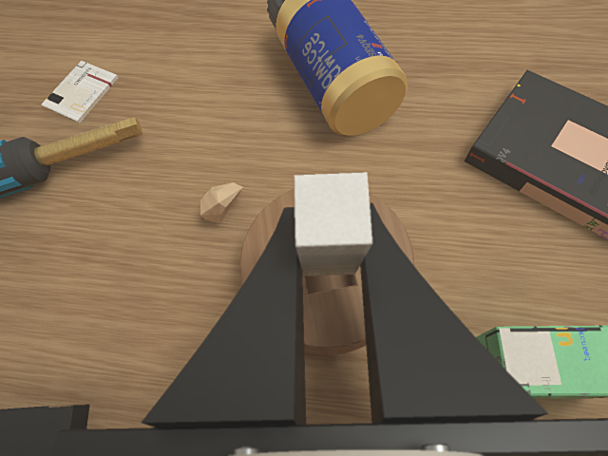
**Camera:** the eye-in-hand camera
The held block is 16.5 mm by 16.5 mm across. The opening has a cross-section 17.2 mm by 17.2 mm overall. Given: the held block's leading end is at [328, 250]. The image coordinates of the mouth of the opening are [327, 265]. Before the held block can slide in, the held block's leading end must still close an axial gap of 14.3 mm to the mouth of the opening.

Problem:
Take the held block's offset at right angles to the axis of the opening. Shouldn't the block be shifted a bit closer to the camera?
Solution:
Yes
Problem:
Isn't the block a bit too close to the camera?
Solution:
No
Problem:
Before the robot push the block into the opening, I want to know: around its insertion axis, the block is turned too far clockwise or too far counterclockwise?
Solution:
Too far clockwise
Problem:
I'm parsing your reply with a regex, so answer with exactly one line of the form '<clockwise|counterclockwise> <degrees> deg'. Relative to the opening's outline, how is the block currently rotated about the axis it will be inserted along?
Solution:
clockwise 8.8 deg
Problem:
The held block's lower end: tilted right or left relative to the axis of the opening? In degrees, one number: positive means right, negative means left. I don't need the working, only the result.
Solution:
-1.5
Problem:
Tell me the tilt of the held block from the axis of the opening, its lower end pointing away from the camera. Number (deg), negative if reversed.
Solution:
8.8
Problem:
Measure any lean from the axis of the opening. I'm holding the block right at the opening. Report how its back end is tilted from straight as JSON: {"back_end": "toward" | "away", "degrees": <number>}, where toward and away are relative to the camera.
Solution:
{"back_end": "toward", "degrees": 8.8}
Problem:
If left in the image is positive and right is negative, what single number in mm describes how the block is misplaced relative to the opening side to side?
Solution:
-1 mm
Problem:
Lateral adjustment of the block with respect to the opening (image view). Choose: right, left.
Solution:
Left
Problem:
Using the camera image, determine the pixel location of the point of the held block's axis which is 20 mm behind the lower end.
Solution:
[329, 235]
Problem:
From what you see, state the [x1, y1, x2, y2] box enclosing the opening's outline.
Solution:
[299, 239, 356, 293]
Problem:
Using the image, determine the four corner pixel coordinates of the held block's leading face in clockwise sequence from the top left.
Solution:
[302, 226], [352, 224], [355, 274], [303, 276]
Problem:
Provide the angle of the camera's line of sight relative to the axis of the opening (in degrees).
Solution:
18.3
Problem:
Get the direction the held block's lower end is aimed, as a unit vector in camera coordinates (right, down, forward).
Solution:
[0.04, 0.25, 0.97]
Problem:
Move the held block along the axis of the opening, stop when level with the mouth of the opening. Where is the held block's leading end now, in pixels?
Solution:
[328, 264]
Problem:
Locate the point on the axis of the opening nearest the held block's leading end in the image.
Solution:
[326, 252]
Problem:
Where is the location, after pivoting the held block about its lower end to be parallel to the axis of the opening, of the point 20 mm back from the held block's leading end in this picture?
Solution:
[327, 225]
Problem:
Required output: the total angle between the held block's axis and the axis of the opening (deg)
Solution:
8.9
